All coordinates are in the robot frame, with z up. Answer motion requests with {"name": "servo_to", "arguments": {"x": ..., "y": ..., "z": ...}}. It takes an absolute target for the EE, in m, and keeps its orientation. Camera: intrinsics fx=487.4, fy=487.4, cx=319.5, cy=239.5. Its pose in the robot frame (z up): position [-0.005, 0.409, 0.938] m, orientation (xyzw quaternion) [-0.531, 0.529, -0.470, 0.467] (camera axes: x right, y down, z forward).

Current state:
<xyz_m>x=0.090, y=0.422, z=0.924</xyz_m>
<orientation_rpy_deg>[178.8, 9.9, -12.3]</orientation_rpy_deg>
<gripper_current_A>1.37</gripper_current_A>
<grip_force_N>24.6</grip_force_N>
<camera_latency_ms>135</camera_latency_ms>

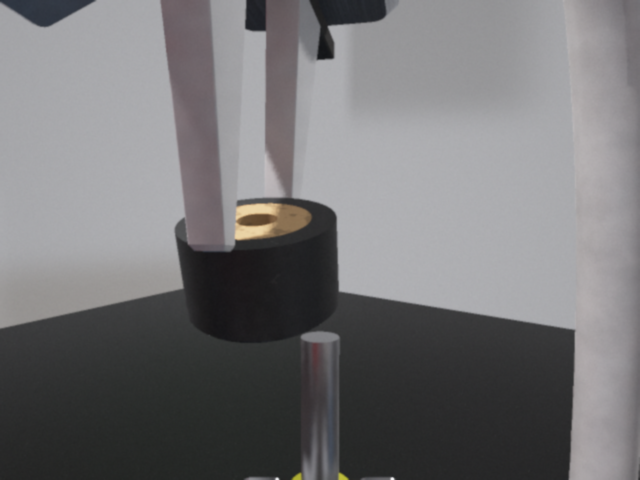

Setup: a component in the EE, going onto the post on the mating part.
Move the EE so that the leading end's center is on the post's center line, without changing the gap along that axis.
{"name": "servo_to", "arguments": {"x": 0.085, "y": 0.411, "z": 0.924}}
